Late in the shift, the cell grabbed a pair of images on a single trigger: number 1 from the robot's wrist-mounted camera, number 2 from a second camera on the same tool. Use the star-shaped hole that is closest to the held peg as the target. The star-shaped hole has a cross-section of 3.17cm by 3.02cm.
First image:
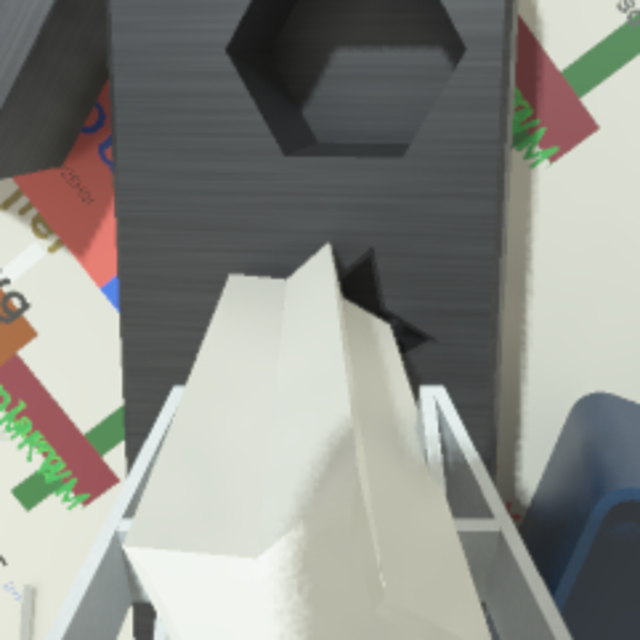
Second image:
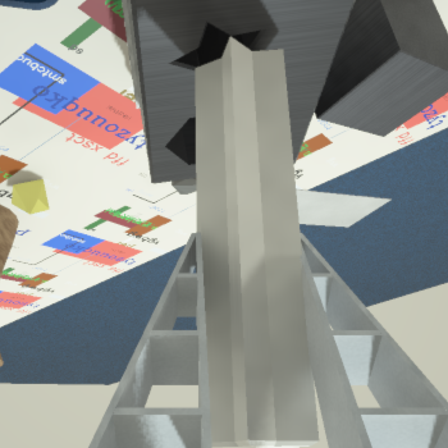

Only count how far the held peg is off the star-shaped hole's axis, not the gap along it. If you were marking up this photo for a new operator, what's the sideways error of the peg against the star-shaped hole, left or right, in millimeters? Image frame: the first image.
Left, 7 mm
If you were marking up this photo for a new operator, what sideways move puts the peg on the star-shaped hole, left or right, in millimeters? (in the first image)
Right, 7 mm
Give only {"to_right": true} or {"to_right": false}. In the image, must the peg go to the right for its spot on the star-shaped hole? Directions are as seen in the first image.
{"to_right": true}
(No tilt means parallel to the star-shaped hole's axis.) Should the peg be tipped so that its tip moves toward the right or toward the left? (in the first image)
Its tip should move toward the right.
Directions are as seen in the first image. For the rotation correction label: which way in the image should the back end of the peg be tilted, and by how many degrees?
Left, 9°
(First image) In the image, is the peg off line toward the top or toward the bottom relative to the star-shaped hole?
Toward the top
